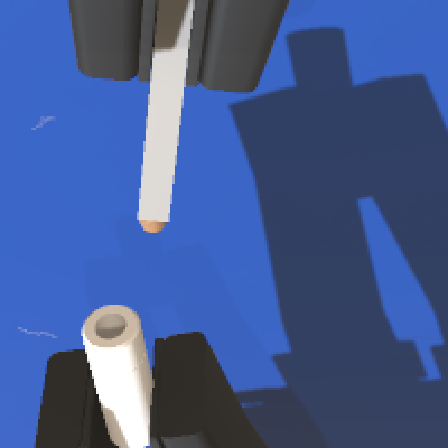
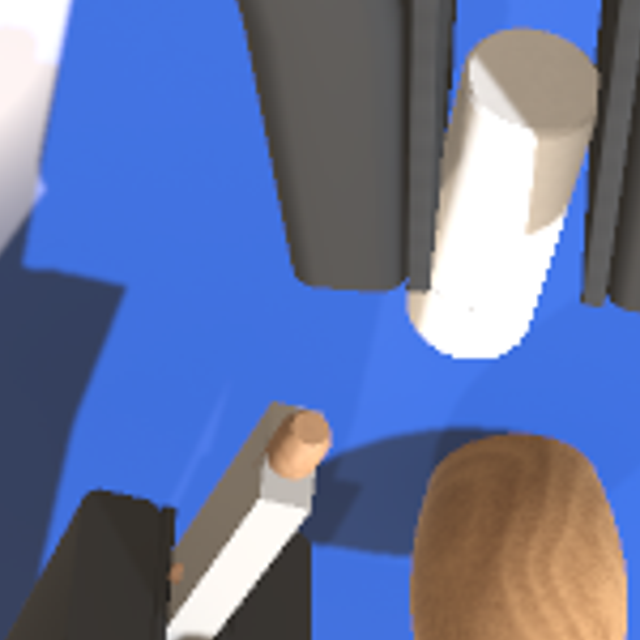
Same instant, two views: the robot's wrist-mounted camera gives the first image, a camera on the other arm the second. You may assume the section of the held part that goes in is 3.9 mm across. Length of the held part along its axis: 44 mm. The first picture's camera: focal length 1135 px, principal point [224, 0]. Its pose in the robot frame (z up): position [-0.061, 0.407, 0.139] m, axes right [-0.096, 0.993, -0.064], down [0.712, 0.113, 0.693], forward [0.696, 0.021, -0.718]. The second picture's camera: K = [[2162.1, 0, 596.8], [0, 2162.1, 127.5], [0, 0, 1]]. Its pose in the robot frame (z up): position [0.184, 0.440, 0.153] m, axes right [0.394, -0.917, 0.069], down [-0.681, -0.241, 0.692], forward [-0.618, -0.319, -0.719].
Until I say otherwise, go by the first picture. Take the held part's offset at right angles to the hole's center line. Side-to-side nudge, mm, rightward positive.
-8.5 mm

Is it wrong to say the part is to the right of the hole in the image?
No
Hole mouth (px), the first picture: [110, 326]
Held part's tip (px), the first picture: [152, 225]
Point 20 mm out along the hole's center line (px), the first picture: [86, 227]
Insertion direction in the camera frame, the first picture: [0.10, 0.81, 0.58]
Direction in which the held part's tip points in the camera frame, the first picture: [-0.11, 0.83, 0.54]
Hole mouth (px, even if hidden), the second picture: [468, 308]
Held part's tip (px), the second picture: [310, 427]
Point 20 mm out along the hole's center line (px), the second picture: [424, 458]
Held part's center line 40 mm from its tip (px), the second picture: [169, 625]
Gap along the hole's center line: 18.9 mm
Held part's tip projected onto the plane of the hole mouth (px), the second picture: [340, 281]
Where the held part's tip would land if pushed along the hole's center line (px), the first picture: [171, 318]

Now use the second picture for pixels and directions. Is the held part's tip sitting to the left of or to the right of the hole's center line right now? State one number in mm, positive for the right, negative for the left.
-8.6

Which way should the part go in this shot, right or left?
It should go right.
